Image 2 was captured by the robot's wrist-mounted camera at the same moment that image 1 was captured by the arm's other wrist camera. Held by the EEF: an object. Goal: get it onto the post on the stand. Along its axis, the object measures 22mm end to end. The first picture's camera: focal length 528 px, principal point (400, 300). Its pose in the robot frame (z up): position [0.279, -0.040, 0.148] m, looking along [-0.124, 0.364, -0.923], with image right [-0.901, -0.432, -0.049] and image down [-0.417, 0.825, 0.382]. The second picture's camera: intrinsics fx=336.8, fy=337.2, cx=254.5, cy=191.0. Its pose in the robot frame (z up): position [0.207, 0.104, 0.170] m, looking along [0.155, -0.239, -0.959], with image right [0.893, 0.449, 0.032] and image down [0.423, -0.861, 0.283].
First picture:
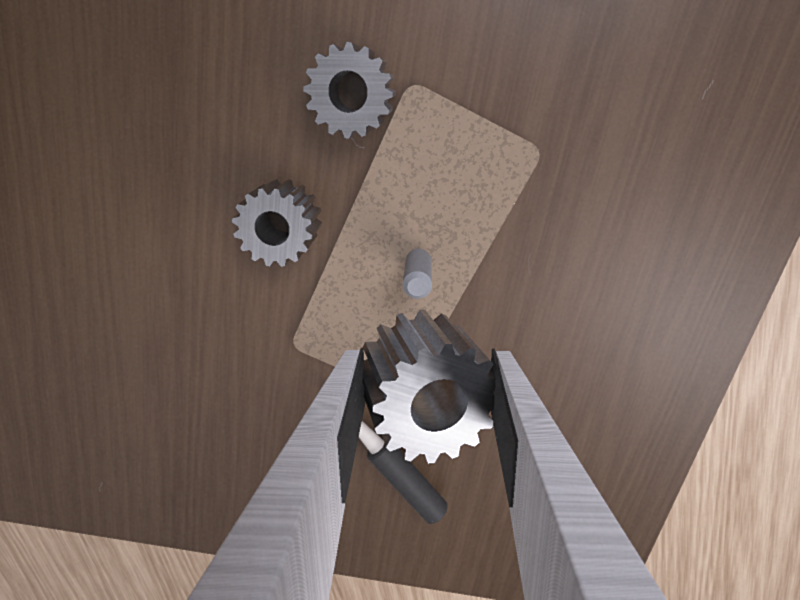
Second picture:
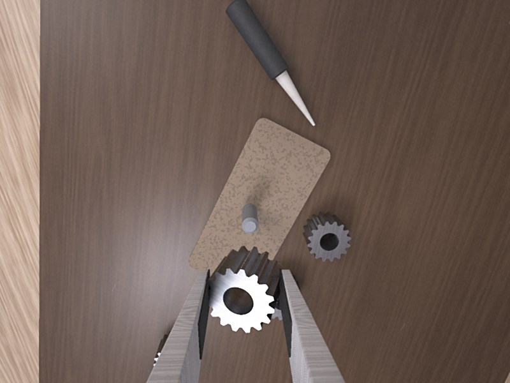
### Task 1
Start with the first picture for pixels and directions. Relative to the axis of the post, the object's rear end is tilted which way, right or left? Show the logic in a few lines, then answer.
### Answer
Leading end at (415, 364)
20 mm back along its center line: (437, 401)
If it were straight, that would be at (413, 405)
The difference has a component of 23.6 px right
At about 4.12 px/mm, that's 23.6 / 4.12 = 5.7 mm
Its rear end leans asin(5.7 / 20) = 17° that way, so its leading end points left
So: right
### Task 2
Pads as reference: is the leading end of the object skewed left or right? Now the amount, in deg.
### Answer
left, 17 degrees
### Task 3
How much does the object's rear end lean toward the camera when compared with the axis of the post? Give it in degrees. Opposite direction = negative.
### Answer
+2
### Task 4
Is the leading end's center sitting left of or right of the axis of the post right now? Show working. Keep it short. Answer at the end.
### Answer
Leading end at (415, 364), post at (417, 287)
Gap along the axis ≈ 61.9 mm
Pushed straight on, it lands at (418, 285)
Its miss has a component of 1.6 px right
Scale that way ≈ 2.59 px/mm
Offset = 1.6 / 2.59 = 0.6 mm
So: right
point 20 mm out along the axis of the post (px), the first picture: (416, 307)
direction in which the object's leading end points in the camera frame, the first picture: [-0.24, -0.34, 0.91]
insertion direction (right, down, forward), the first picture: [0.05, -0.38, 0.92]
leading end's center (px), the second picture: (251, 275)
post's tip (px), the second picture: (250, 226)
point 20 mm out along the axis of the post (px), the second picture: (250, 238)
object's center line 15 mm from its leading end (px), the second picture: (242, 292)
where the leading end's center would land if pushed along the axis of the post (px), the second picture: (249, 227)
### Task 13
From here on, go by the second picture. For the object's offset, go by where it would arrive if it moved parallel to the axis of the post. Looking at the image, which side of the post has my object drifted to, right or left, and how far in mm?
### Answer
Left, 0.7 mm
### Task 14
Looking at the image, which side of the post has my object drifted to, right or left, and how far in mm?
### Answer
Left, 0.7 mm
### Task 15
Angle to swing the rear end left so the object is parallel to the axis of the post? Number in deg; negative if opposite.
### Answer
-17
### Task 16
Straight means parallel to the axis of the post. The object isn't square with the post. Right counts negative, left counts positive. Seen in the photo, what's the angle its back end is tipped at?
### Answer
17°
